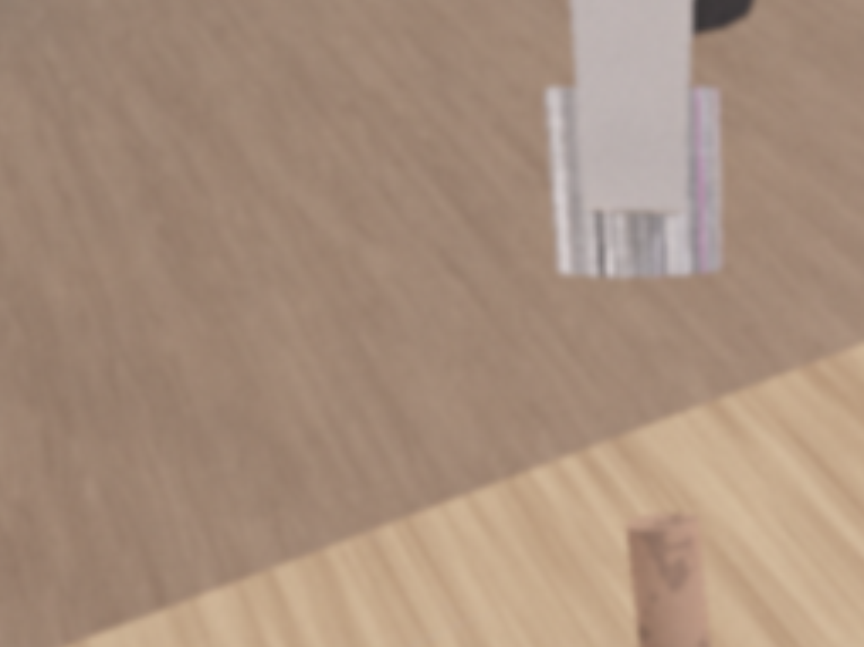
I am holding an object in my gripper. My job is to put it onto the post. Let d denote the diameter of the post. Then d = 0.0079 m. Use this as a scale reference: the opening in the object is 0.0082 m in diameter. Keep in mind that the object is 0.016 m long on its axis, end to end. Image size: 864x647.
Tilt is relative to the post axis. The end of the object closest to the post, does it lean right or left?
It leans left.
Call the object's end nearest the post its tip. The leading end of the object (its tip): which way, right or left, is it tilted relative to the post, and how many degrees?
Left, 3°
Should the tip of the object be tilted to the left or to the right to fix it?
The tip should be tilted to the right.
